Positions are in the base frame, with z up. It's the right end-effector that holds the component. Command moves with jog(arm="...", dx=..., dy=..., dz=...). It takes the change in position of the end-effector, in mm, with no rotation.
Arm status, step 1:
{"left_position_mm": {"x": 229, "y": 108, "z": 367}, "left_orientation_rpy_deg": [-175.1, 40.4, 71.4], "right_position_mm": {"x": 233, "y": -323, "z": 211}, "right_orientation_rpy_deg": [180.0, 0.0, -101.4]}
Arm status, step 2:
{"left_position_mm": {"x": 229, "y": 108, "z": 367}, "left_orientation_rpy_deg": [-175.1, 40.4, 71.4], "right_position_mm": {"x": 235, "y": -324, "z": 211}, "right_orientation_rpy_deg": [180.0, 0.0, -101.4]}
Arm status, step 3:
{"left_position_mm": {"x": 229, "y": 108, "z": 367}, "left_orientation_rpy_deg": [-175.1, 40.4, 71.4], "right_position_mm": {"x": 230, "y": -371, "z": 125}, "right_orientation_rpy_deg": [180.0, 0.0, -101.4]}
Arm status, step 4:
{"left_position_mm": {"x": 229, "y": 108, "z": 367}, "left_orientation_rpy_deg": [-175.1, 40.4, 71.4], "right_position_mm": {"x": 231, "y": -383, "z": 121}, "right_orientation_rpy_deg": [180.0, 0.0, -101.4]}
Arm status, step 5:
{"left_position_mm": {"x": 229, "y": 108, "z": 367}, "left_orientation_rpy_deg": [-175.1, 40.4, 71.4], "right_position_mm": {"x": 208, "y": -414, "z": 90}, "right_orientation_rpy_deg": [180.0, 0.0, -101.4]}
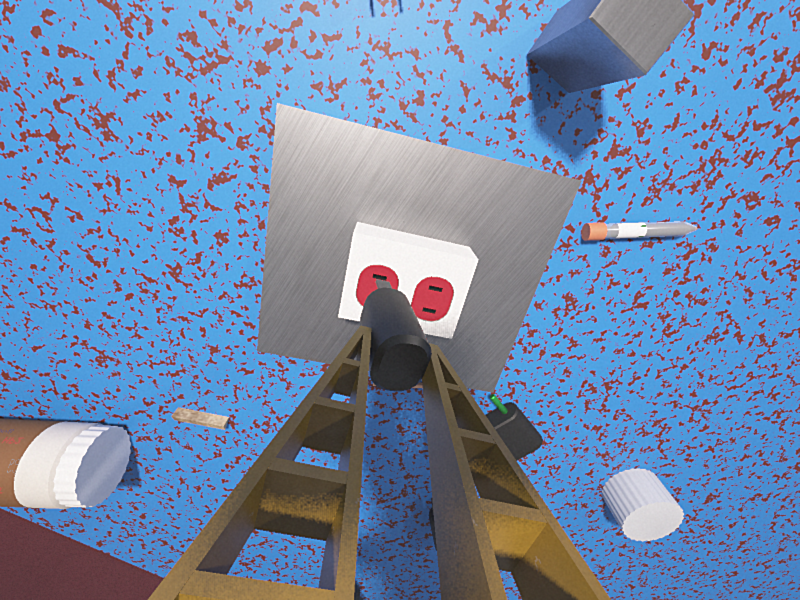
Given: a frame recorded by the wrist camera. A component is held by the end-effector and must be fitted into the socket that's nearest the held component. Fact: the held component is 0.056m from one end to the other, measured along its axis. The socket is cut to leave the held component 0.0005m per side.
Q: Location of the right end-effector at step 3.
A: {"x": 230, "y": -371, "z": 125}
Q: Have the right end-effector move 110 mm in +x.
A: jog(arm="right", dx=110, dy=0, dz=0)
